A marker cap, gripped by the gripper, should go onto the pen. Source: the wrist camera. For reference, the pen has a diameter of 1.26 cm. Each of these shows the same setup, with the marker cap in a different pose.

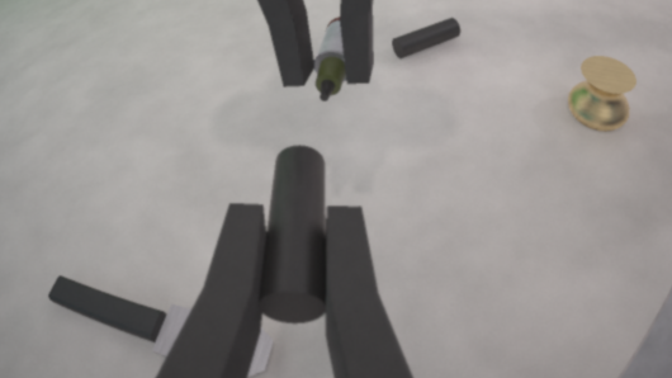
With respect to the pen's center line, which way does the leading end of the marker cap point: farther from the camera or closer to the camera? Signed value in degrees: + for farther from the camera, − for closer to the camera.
8.8

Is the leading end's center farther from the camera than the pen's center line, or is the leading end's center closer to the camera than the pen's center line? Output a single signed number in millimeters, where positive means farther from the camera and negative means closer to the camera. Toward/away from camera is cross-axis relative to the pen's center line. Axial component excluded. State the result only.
-5.4

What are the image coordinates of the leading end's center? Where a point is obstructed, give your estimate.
(300, 163)

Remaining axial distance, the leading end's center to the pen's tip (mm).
42.2 mm

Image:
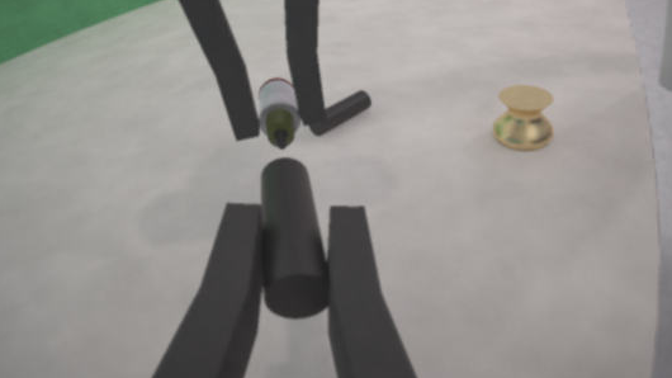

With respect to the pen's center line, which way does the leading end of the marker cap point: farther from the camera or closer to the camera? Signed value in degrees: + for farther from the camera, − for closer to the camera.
-0.1

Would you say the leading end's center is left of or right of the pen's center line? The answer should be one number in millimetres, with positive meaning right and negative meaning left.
-0.2

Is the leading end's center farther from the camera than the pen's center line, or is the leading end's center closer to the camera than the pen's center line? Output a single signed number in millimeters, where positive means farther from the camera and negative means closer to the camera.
-0.1

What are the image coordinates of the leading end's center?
(284, 177)

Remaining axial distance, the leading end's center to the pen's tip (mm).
24.0 mm

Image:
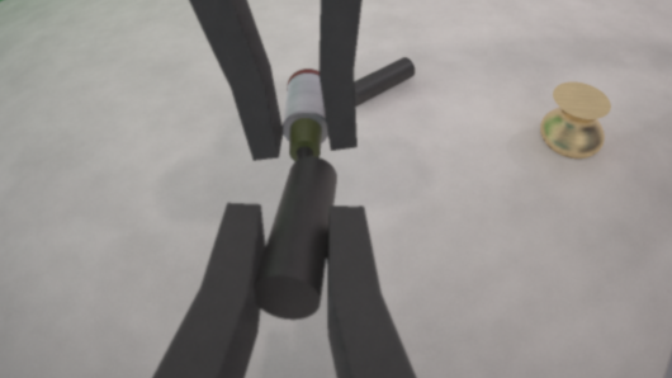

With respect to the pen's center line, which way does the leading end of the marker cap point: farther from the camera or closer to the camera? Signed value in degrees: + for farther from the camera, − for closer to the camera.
10.2

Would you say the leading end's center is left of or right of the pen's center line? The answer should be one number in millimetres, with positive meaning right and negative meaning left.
3.2

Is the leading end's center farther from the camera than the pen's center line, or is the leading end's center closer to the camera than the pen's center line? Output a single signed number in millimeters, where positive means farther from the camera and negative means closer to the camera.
0.1

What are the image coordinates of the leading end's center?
(313, 176)

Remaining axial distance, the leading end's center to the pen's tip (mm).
3.4 mm

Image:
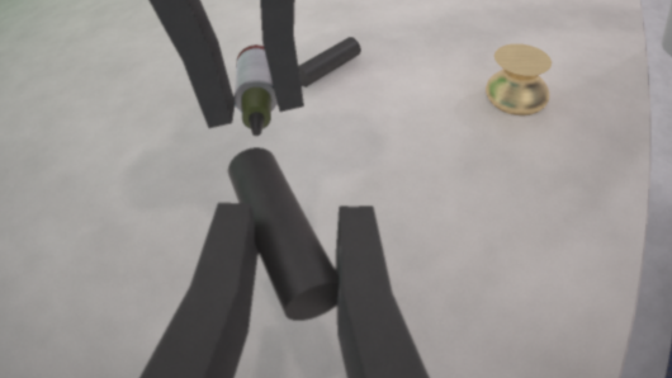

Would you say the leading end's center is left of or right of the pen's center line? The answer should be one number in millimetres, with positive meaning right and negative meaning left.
-1.8

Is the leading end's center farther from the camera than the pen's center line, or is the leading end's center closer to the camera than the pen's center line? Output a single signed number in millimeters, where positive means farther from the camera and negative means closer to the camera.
-0.5

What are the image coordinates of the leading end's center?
(251, 166)

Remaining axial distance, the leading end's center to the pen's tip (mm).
19.3 mm

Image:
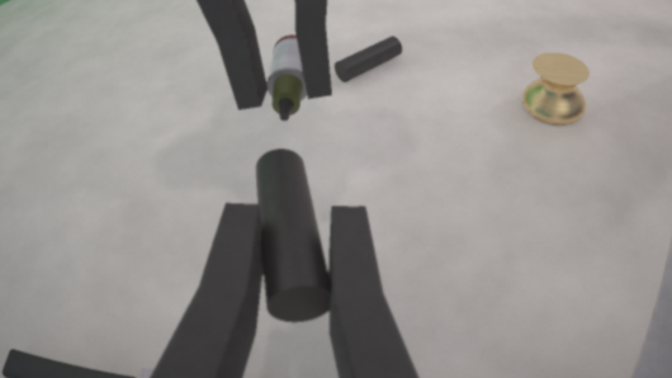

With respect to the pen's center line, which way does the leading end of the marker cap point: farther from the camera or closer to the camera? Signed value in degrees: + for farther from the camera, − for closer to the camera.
4.5

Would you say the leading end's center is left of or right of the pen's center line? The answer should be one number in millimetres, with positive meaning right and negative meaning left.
0.5

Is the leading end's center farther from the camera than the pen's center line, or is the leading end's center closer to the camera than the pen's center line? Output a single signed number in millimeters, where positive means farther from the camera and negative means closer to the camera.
2.7

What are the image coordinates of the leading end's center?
(279, 167)

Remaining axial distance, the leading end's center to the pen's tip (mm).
25.3 mm
